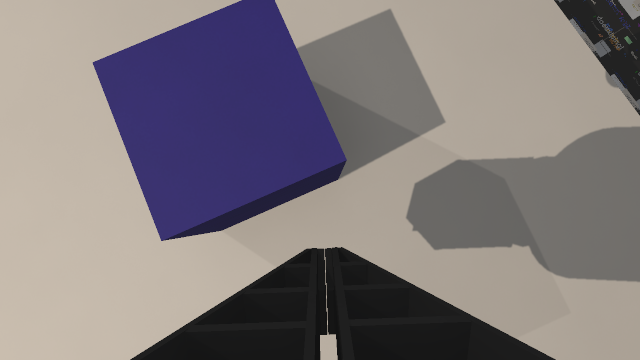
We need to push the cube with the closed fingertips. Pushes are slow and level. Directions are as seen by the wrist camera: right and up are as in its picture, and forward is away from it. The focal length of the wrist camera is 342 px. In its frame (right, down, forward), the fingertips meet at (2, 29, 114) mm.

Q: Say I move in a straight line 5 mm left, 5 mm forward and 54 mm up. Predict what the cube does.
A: It slides, and turns counterclockwise by about 30° (seen from above).

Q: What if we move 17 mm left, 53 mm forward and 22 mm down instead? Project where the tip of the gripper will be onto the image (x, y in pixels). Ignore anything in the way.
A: (289, 284)

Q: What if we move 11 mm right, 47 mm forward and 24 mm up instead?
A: (346, 192)
